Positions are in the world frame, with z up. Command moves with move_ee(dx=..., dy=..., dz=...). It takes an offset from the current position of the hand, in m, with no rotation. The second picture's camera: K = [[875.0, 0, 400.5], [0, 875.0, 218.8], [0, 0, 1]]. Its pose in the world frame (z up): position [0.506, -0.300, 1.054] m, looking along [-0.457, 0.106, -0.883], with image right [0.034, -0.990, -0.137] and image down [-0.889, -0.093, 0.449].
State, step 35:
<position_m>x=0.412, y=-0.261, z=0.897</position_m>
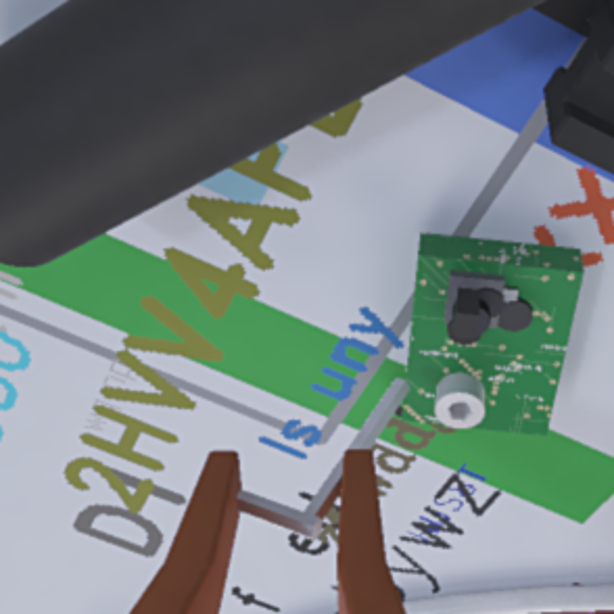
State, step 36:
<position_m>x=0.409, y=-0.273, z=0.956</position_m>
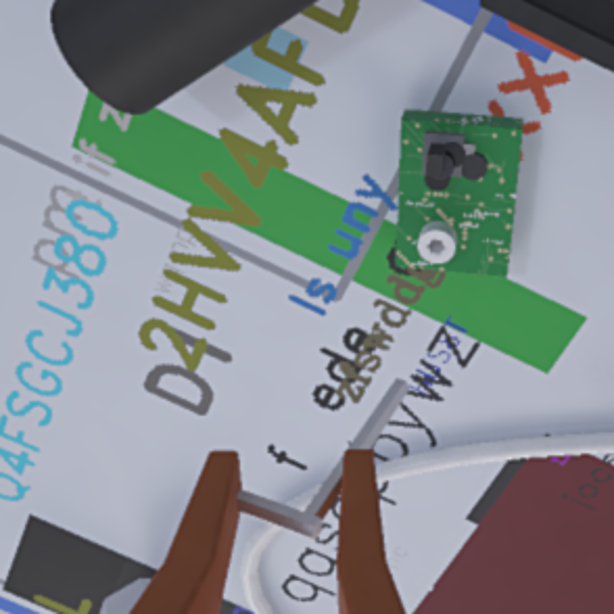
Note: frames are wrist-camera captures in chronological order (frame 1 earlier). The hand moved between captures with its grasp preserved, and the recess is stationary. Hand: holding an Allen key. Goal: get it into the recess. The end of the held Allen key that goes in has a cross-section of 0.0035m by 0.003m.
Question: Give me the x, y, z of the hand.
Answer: x=0.409, y=-0.273, z=0.956
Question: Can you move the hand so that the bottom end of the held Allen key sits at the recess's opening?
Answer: move_ee(dx=-0.005, dy=0.000, dz=-0.060)
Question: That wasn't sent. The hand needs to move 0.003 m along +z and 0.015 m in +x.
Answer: move_ee(dx=0.015, dy=0.000, dz=0.003)
